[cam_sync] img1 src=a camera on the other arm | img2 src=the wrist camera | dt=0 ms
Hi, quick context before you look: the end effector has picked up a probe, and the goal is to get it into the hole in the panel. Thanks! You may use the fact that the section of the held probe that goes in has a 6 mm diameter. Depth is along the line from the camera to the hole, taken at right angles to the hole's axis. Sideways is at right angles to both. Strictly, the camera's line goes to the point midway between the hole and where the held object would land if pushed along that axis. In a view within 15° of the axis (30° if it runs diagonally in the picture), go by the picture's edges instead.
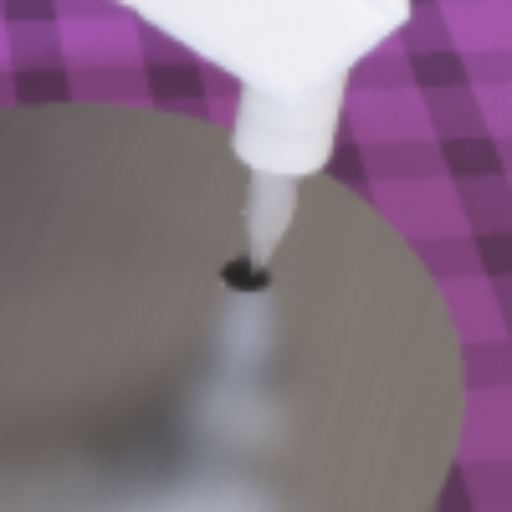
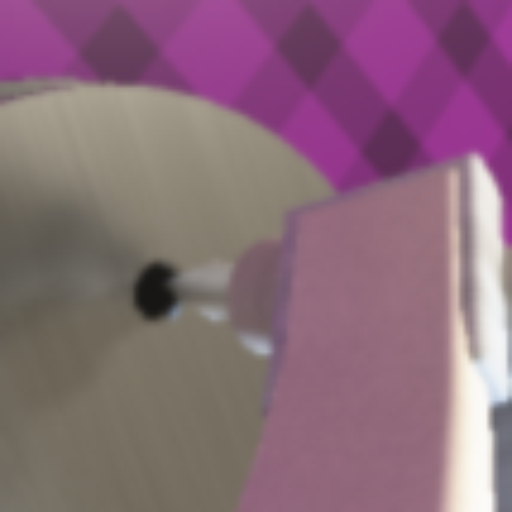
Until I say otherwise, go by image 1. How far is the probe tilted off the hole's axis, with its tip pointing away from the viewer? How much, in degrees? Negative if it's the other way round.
-6

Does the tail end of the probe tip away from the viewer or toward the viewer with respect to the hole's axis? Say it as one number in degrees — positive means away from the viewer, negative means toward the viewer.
6

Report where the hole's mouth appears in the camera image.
[246, 272]

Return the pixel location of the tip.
[256, 271]

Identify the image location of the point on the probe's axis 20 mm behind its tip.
[282, 142]

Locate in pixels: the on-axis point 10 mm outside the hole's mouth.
[255, 214]

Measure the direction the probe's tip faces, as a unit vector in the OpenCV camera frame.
[-0.05, 0.69, 0.72]

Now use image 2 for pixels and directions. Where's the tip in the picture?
[169, 284]

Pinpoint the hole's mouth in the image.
[160, 292]

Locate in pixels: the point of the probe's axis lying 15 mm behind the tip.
[248, 293]

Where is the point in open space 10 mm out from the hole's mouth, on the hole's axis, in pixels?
[214, 307]

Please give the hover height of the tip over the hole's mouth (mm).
0.2 mm

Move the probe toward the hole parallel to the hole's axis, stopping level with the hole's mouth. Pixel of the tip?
[168, 283]

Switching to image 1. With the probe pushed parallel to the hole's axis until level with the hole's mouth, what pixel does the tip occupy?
[256, 272]

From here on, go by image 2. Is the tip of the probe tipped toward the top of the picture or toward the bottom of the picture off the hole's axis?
down
